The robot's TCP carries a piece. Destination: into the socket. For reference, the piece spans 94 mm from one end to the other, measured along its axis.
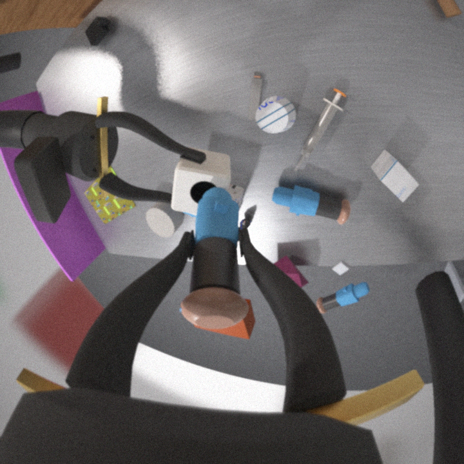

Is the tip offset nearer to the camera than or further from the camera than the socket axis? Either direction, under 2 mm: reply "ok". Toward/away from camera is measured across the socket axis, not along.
ok

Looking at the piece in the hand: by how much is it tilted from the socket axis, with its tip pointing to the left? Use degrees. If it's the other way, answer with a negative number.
1

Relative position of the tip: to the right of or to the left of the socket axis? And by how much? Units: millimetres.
9 mm right

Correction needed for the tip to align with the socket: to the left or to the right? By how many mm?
9 mm left

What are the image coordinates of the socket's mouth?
(204, 193)

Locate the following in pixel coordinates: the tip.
(217, 195)

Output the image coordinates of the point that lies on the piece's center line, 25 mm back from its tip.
(216, 218)

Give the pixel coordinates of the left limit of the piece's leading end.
(206, 195)

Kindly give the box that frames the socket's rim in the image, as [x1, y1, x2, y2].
[189, 180, 219, 205]

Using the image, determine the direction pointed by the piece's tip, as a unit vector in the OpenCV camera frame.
[-0.02, -0.68, 0.74]

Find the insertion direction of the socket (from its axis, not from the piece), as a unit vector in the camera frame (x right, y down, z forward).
[-0.01, -0.67, 0.74]

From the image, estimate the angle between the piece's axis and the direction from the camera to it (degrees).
35

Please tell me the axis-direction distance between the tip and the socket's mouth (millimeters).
0

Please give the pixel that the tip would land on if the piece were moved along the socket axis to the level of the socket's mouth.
(217, 195)
